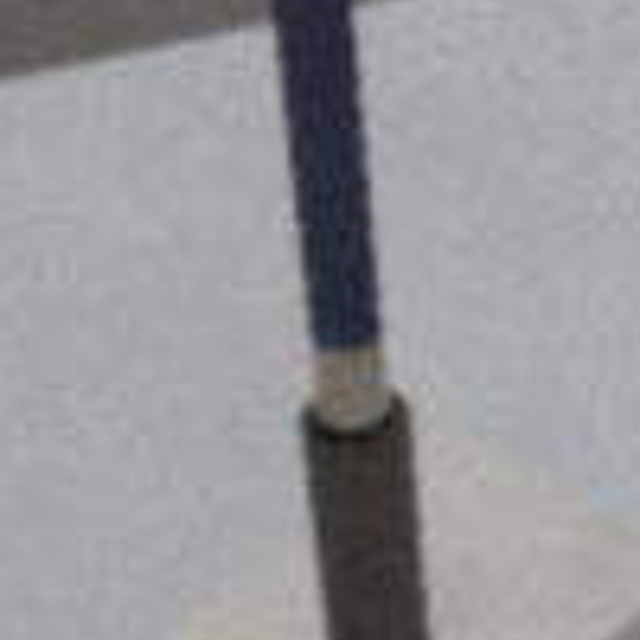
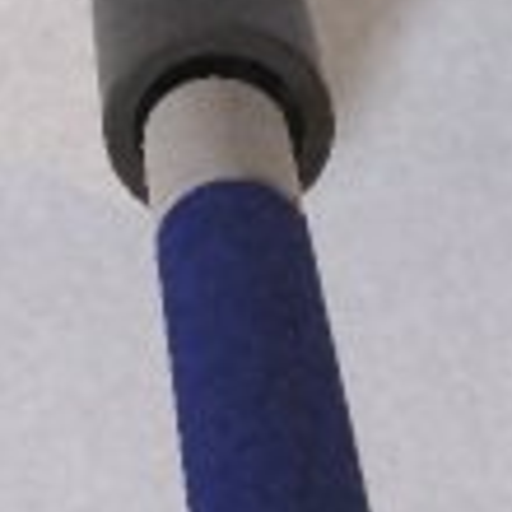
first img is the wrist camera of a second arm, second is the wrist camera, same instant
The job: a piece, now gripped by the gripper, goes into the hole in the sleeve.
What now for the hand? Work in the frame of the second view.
It's lined up and straight, so slide it straight in.
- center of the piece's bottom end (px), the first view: [354, 412]
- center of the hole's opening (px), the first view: [355, 415]
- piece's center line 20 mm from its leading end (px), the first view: [339, 264]
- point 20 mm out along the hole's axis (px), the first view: [339, 267]
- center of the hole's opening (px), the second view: [219, 130]
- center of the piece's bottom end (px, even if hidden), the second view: [214, 134]
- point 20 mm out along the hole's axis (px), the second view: [254, 335]
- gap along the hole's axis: 0.2 mm
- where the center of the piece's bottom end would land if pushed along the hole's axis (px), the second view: [214, 133]
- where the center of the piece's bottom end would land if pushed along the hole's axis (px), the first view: [354, 413]
